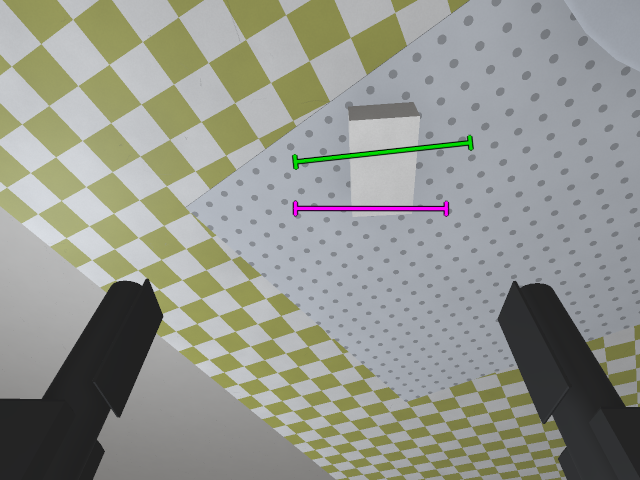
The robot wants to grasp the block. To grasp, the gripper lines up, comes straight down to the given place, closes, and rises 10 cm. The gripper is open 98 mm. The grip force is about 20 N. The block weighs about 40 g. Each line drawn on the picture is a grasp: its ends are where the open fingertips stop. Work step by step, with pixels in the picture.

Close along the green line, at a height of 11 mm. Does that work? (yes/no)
Open fingertips: (295, 161) and (470, 142)
Way in: clear.
The fingers overlap it by 10 mm from their tips.
Width at the pads: 36 mm
Once gripped, the pads press on it head-on.
Weight: about 40 g
Center of mass: (381, 162), 7 mm horizontally from the middle of where it's gripped
The pads can hold that.
Answer: yes
